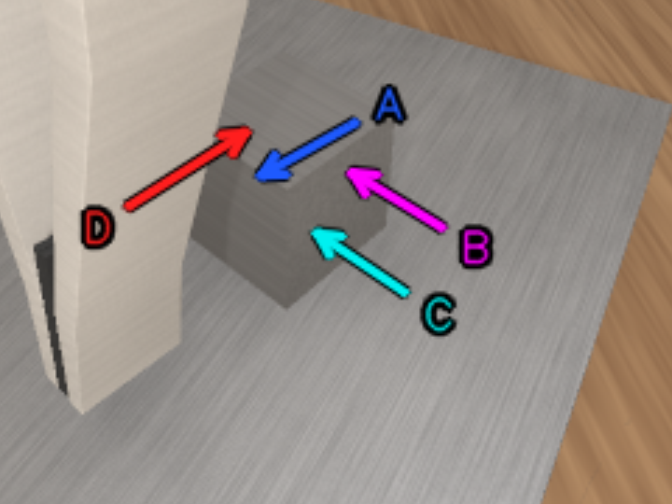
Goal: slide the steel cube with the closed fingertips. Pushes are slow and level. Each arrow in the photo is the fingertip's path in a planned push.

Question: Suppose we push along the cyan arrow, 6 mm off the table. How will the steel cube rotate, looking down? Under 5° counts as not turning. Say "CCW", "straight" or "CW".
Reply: straight
